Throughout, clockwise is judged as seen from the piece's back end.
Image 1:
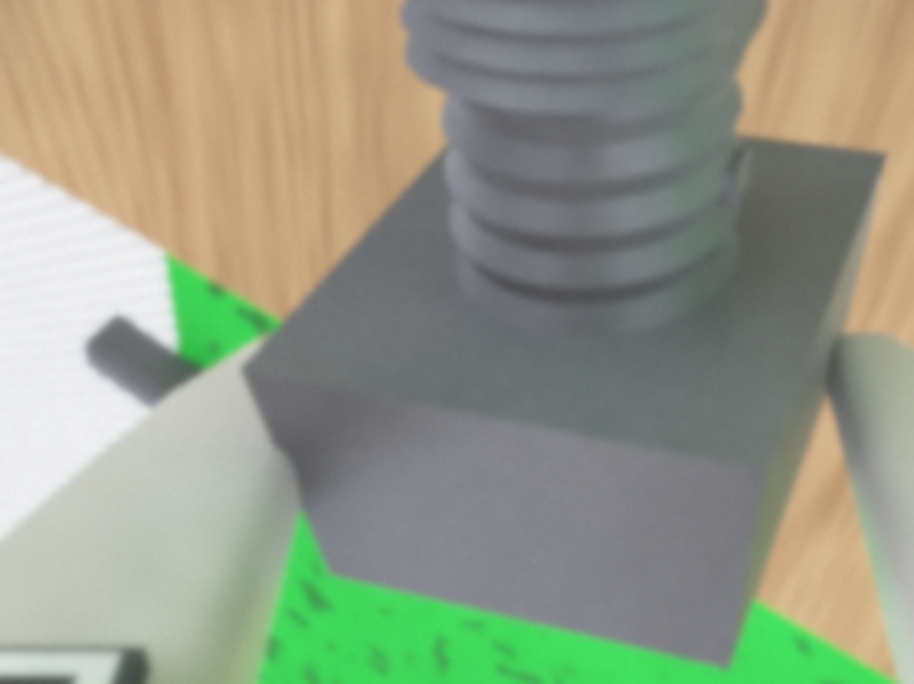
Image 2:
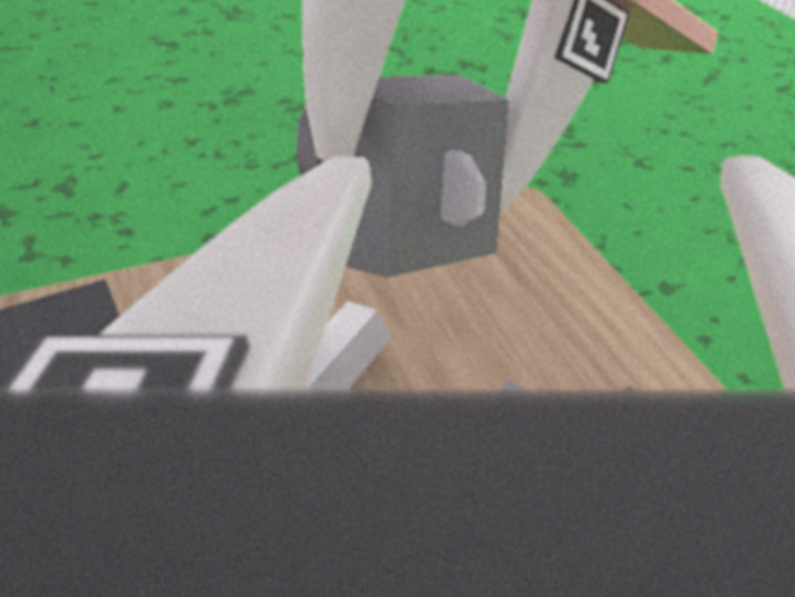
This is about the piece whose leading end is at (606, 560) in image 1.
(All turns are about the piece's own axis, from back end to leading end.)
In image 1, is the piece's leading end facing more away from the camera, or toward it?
Away

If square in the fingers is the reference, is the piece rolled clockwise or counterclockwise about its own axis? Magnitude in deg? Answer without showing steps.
Clockwise, 20 degrees
